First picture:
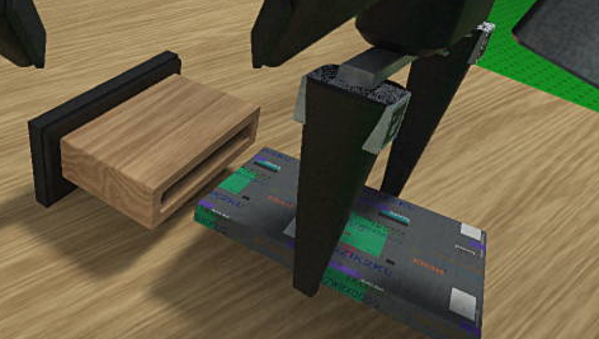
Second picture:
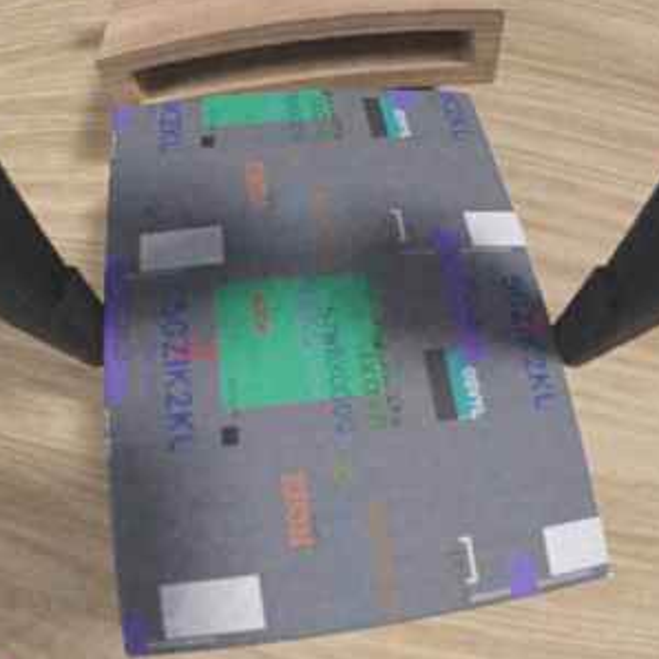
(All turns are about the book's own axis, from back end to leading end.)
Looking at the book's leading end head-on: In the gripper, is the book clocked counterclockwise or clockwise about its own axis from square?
counterclockwise
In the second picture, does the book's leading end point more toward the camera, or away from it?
away
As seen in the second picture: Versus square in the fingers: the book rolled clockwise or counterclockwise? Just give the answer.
clockwise
